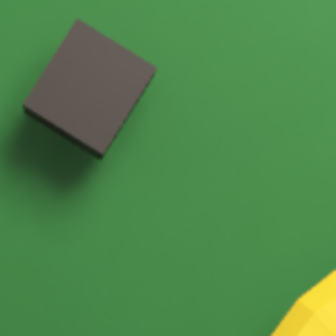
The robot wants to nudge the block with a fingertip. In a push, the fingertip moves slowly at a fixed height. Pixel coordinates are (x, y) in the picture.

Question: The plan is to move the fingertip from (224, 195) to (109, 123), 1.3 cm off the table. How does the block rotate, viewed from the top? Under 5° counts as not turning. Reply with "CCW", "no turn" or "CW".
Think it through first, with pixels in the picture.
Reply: In the picture, it goes mostly left.
The center of mass is at (89, 90).
The push's line passes below the center of mass.
Pushing left, below the center of mass, turns it clockwise.
Answer: CW
